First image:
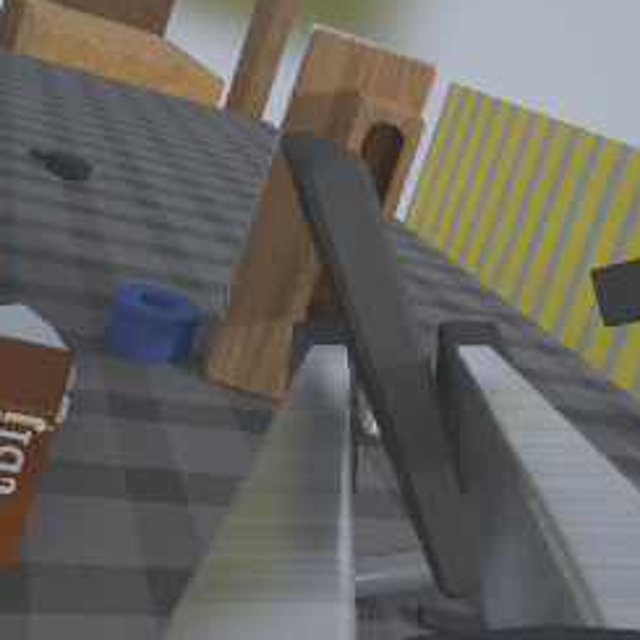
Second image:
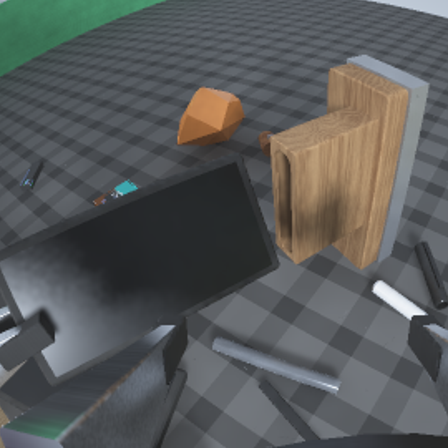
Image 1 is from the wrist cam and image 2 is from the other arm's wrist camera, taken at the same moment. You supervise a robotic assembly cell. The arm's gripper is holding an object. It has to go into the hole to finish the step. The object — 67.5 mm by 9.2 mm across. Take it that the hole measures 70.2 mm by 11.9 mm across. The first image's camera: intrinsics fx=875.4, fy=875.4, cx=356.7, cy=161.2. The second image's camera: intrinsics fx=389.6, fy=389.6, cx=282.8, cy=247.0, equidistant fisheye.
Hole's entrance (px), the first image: (352, 232)
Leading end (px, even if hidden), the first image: (328, 239)
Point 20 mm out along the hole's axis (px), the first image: (355, 248)
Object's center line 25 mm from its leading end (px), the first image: (335, 253)
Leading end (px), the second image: (258, 210)
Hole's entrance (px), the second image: (284, 206)
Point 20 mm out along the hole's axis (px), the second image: (253, 222)
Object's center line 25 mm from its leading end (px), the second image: (218, 228)
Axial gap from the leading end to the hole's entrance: 12 mm
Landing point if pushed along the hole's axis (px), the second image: (276, 201)
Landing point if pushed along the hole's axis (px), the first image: (328, 230)
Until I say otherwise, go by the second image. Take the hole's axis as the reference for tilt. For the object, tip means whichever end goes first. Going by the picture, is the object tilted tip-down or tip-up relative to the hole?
tip-down
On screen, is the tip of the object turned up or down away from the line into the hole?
down
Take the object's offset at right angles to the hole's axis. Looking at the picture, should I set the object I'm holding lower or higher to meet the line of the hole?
lower
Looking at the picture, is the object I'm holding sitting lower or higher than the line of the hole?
higher
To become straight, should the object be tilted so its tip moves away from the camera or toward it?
It should be tilted so its tip moves toward the camera.
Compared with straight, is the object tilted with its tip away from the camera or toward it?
It's tilted with its tip away from the camera.
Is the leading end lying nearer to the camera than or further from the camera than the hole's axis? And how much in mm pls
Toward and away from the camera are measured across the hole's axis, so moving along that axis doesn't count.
Further, 6 mm
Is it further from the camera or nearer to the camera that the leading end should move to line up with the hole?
Nearer
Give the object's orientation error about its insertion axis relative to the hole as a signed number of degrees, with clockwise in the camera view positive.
-36°
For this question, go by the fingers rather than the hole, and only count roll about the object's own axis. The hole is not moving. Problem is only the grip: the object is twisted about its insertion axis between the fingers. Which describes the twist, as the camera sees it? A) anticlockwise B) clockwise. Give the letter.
A
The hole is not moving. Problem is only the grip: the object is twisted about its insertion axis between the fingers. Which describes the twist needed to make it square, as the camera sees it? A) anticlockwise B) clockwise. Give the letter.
B
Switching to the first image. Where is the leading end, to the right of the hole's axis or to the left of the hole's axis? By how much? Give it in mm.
Left, 8 mm
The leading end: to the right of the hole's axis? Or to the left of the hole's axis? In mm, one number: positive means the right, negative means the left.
-8
